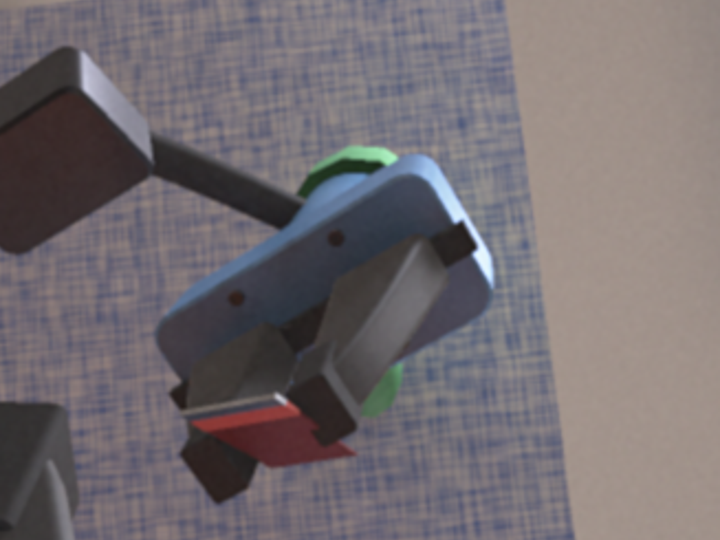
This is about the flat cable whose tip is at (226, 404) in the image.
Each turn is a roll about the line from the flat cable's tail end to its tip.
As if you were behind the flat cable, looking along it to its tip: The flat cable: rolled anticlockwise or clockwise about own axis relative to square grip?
anticlockwise
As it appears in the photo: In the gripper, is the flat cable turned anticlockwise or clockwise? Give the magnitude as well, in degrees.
clockwise, 18°
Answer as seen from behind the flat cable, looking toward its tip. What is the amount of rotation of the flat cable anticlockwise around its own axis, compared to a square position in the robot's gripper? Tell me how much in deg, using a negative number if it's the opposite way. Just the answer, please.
18
